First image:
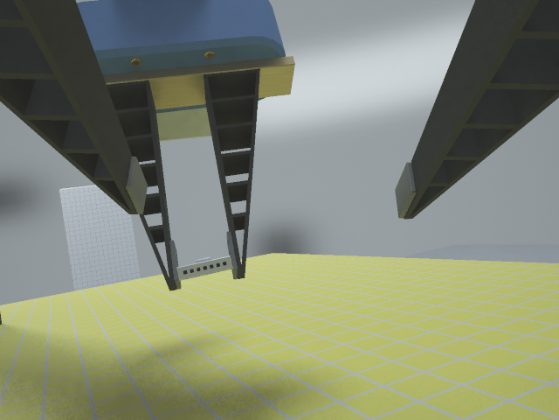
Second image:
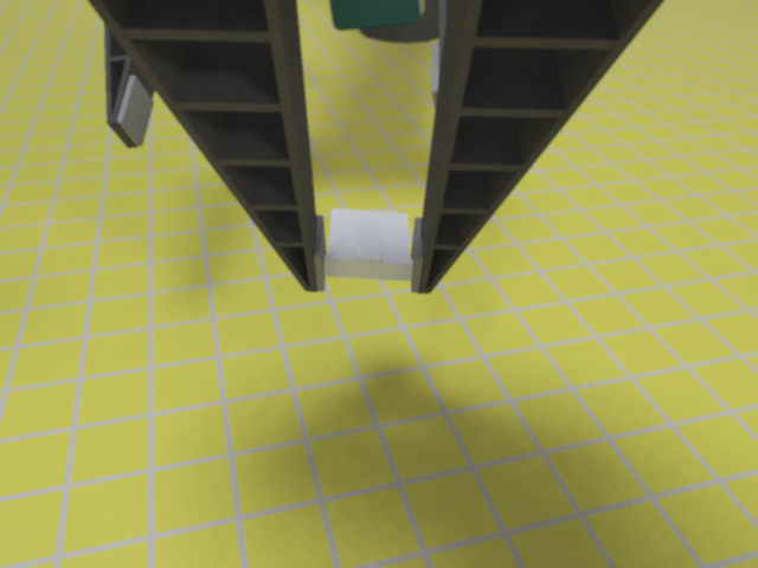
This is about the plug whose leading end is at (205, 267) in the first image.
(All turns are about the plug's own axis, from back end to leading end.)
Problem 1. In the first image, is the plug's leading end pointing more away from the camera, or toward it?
toward
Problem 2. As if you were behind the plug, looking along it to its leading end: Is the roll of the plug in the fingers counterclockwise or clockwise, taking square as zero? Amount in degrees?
clockwise, 3°
